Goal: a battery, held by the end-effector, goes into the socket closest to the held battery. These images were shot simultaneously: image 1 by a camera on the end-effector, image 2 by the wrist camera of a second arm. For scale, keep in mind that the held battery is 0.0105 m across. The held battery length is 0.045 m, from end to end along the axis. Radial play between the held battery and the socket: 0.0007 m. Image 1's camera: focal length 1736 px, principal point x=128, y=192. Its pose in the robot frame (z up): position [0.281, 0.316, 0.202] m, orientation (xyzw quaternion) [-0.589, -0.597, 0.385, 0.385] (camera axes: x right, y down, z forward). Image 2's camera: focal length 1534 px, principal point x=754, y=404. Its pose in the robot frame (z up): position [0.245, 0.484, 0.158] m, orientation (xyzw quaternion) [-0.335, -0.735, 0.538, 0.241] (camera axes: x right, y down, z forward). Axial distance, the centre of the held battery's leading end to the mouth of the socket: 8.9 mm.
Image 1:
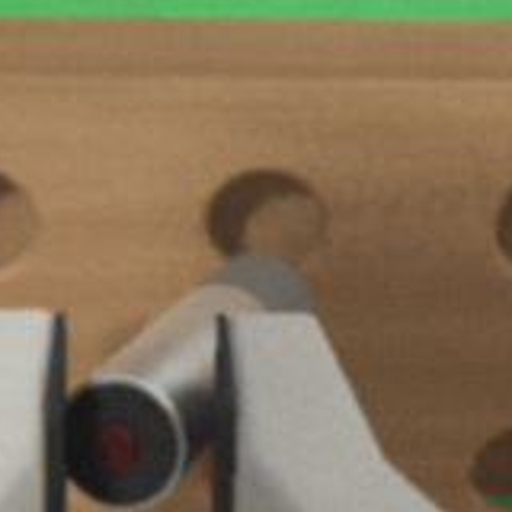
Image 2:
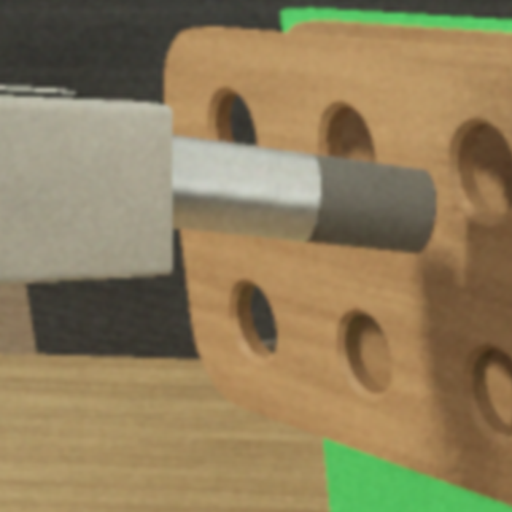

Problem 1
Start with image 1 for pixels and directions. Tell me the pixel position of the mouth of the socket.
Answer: x=264, y=229
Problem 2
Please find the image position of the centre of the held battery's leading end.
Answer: x=259, y=304
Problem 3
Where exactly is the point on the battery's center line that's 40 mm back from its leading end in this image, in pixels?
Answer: x=134, y=428
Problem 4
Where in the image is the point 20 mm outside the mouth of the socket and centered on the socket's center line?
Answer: x=278, y=322
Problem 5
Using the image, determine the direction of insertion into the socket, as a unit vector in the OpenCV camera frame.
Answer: [0.01, -0.41, 0.91]
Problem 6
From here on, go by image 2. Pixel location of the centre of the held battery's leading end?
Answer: x=422, y=212
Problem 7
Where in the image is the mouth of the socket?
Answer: x=482, y=172
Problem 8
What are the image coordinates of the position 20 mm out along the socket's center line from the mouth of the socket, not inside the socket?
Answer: x=348, y=193
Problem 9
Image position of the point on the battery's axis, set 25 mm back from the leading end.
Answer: x=215, y=186
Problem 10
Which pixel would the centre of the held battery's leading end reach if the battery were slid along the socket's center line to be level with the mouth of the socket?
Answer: x=479, y=202
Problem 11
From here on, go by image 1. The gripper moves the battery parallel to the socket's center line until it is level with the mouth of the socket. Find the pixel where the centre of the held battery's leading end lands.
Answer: x=254, y=263
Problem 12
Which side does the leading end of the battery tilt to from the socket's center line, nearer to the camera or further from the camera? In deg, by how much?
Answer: further, 16°
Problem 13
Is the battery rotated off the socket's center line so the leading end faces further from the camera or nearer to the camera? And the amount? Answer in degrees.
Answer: further, 16°
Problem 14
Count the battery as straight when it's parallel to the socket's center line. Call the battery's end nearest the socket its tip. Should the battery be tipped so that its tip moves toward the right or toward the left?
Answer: Its tip should move toward the left.
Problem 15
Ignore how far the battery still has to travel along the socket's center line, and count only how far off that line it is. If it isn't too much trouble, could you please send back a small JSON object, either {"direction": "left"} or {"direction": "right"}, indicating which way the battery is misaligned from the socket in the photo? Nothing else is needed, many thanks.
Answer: {"direction": "left"}
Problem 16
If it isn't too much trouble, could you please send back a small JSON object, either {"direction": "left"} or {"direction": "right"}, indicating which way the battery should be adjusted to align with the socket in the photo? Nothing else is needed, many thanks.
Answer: {"direction": "right"}
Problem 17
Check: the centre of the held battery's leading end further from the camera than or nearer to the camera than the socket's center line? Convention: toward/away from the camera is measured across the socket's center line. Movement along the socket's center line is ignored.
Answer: further
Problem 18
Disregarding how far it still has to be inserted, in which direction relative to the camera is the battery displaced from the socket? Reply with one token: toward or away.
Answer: away
